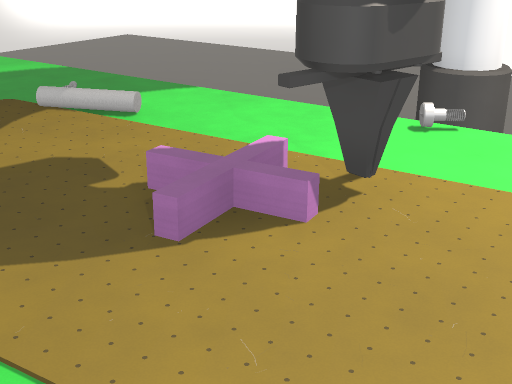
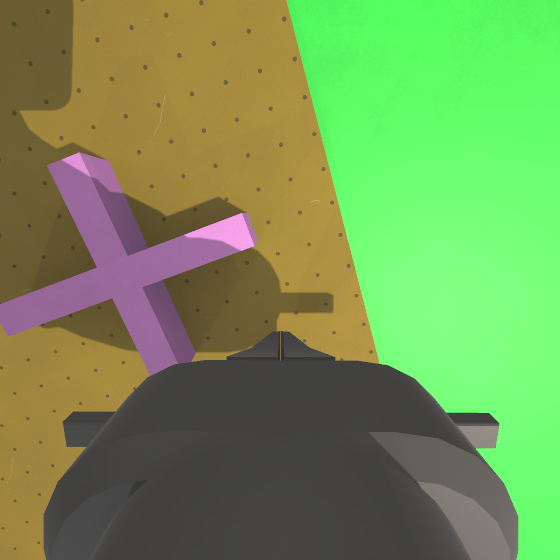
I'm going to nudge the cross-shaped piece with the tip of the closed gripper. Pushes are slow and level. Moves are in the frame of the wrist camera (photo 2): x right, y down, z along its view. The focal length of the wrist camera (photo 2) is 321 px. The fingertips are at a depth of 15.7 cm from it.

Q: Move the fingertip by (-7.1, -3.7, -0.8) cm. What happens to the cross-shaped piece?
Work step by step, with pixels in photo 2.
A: The push goes from (280, 345) to (127, 268).
In photo 2, it goes mostly left.
The center of mass is at (131, 272).
The push's line passes through the center of mass.
Pushing left, through the center of mass, slides it with almost no turn.
Answer: It slides along with almost no turn.

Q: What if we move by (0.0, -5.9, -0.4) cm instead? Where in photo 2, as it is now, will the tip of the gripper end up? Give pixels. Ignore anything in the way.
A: (280, 222)

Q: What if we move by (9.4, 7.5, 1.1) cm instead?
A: (460, 484)
